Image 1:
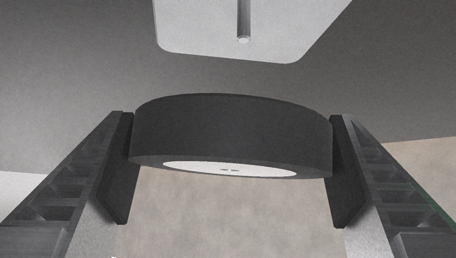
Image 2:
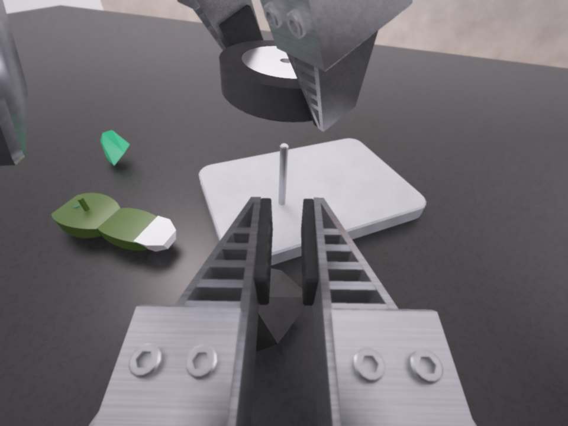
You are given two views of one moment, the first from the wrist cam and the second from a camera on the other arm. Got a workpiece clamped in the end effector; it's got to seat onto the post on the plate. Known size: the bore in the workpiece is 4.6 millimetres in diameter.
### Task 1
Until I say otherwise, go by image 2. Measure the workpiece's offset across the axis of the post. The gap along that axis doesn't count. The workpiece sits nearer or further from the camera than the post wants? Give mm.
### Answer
Nearer, 3.8 mm.
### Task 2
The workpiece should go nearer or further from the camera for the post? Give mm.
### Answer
Further, 3.8 mm.
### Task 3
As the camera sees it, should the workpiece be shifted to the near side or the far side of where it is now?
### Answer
the far side
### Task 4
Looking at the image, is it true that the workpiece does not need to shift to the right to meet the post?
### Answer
No
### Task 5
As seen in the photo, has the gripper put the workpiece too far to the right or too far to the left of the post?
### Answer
It has put it too far to the left.
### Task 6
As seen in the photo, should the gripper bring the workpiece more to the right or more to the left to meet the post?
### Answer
It should bring it more to the right.
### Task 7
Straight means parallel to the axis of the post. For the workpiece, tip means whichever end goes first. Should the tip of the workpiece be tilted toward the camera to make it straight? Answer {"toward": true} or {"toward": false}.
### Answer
{"toward": true}
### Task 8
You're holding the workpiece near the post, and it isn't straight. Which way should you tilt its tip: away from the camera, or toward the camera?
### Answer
toward
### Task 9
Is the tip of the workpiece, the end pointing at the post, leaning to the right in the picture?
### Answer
No
